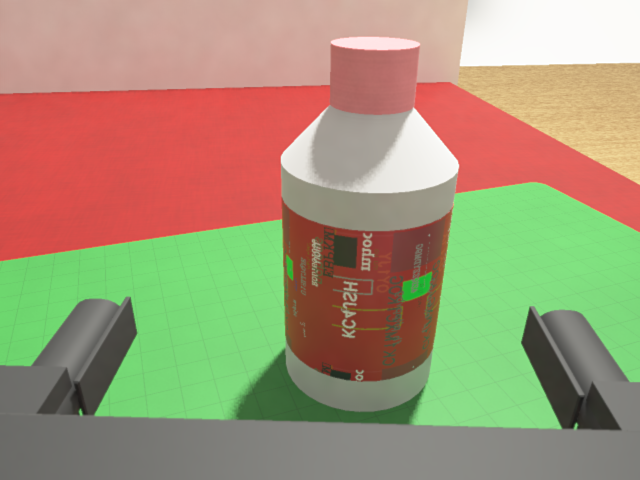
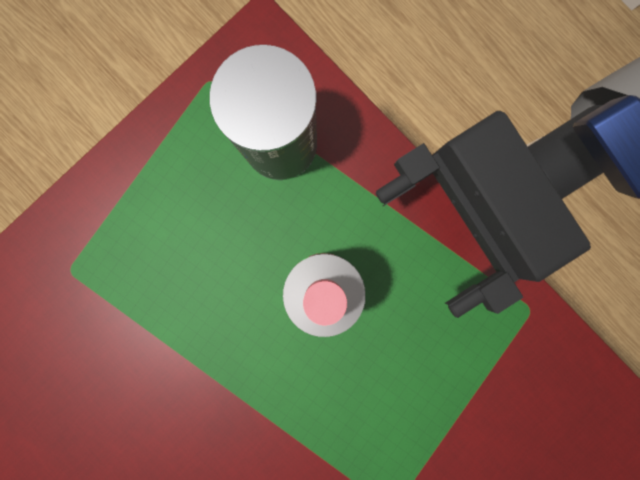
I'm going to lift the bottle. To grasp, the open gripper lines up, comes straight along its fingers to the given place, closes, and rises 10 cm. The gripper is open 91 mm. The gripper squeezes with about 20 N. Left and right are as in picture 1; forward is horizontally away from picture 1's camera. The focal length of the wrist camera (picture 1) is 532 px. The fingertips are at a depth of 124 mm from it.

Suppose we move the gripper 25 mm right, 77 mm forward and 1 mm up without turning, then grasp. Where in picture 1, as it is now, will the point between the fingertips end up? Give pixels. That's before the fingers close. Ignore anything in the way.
(393, 190)

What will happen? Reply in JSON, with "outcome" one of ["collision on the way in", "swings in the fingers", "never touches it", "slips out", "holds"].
{"outcome": "holds"}

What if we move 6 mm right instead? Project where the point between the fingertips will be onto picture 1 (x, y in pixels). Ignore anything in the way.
(355, 319)

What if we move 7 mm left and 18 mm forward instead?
(299, 277)

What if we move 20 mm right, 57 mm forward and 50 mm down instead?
(377, 338)

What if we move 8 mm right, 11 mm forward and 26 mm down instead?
(353, 372)

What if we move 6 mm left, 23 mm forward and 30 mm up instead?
(306, 162)

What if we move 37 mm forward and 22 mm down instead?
(325, 306)

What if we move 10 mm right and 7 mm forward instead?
(366, 301)

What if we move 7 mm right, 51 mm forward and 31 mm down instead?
(343, 302)
